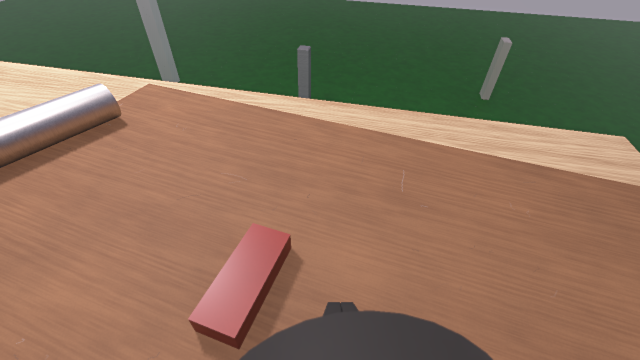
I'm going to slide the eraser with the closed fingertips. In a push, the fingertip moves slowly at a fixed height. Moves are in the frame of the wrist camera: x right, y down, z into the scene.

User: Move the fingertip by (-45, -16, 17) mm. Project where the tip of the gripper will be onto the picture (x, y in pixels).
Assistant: (255, 266)

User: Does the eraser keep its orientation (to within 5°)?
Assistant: No.
